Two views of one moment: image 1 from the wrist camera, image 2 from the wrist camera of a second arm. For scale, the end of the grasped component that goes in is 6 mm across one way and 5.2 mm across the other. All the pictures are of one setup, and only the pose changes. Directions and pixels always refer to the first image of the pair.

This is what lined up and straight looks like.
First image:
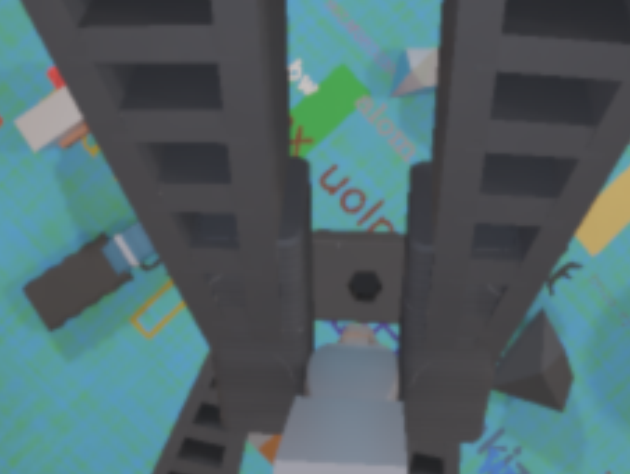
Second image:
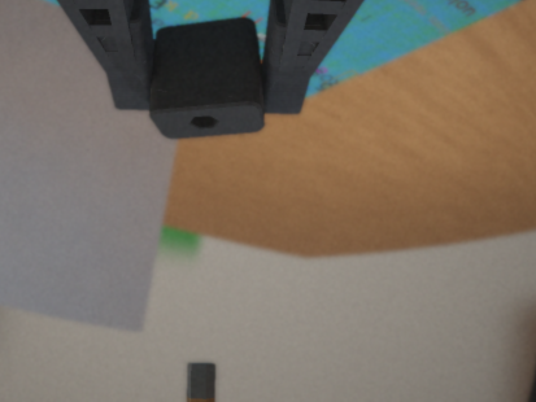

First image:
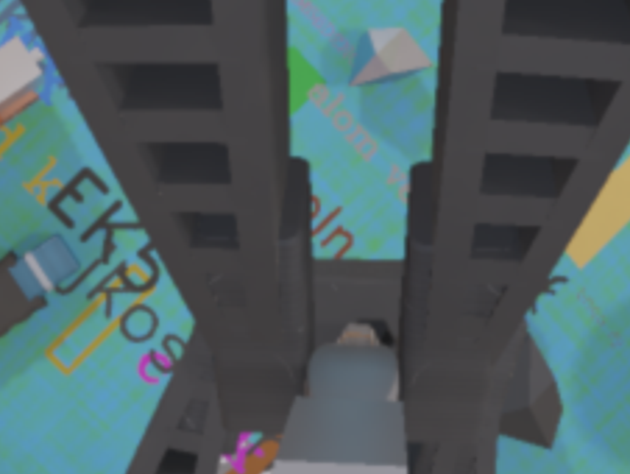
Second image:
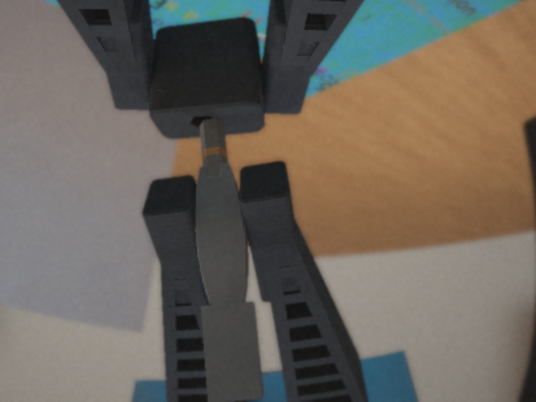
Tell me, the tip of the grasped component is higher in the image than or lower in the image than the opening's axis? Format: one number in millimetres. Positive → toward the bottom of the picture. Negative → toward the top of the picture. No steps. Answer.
-0.1
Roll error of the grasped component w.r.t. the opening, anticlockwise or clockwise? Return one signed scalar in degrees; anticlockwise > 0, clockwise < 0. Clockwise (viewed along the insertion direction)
0
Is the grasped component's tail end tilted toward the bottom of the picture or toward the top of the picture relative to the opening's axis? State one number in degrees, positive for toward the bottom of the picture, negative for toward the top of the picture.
0
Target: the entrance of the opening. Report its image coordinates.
(370, 342)
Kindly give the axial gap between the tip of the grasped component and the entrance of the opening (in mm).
0.4 mm

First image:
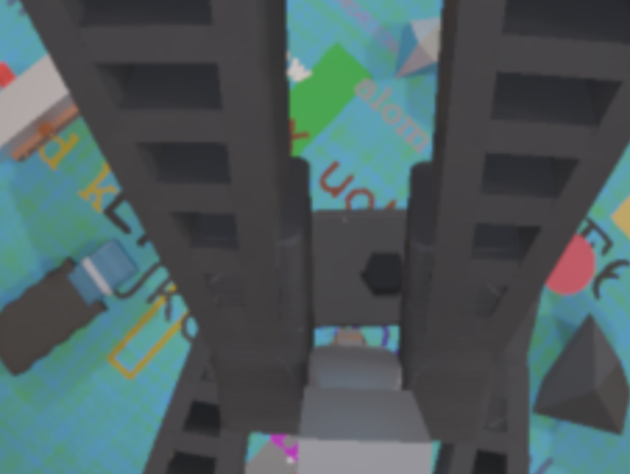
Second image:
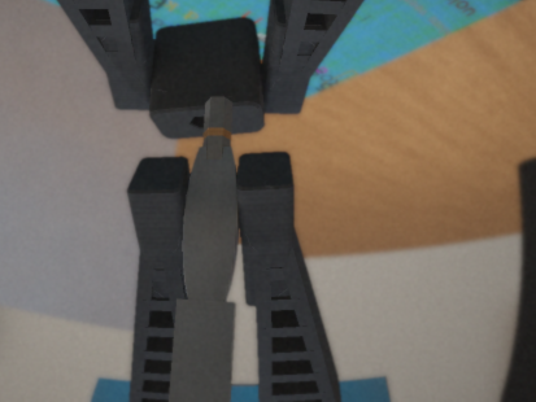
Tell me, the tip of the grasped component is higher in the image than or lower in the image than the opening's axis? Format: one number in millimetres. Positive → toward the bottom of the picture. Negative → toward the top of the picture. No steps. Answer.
10.0
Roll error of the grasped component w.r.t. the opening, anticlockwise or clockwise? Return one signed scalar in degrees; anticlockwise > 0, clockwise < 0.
-4
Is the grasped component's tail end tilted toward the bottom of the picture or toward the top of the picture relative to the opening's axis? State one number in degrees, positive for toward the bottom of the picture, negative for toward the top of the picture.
0
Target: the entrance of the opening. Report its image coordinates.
(385, 275)
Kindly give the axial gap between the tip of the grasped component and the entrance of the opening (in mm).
0.3 mm

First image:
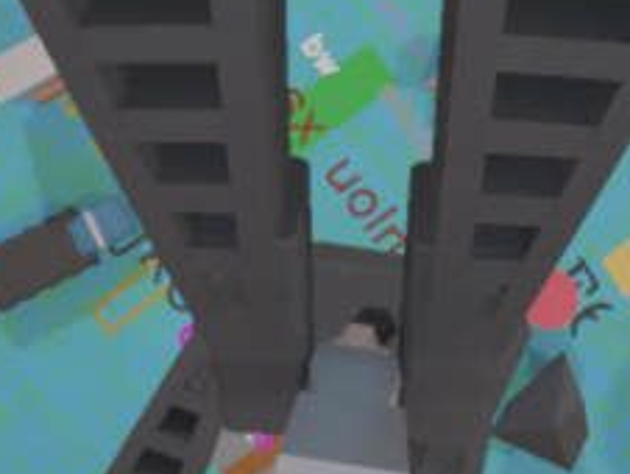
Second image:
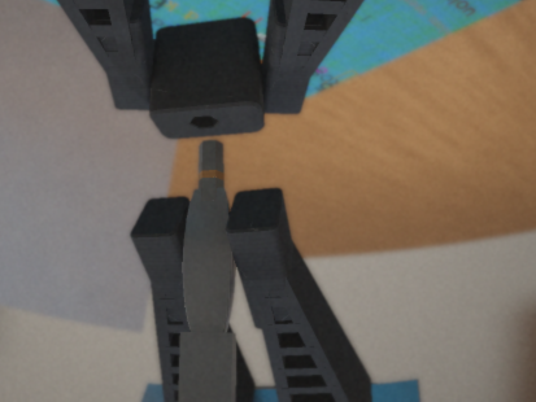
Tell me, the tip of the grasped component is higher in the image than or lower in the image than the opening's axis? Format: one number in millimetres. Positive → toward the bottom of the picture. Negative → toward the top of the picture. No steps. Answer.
0.8
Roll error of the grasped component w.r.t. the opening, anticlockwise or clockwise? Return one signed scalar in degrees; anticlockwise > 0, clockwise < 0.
0
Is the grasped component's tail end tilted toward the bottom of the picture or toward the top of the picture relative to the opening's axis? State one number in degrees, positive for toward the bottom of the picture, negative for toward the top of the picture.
0
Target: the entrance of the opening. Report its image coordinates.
(373, 328)
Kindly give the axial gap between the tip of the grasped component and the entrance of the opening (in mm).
6.1 mm

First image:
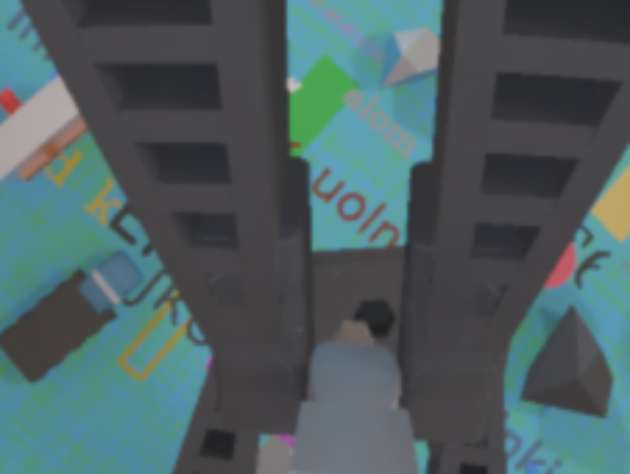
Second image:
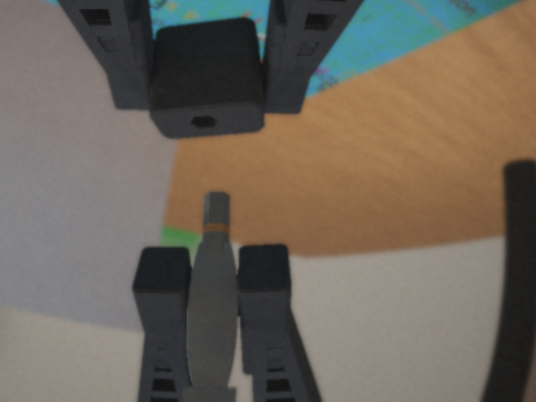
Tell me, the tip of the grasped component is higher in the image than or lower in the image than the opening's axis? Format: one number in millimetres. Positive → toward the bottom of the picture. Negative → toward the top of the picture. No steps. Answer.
-0.4
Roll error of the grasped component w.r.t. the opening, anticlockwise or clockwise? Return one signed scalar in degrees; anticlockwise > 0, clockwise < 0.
-8
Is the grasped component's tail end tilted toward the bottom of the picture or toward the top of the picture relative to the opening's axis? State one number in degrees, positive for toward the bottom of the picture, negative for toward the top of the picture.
1
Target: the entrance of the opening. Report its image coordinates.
(374, 319)
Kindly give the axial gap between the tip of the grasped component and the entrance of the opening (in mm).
17.9 mm
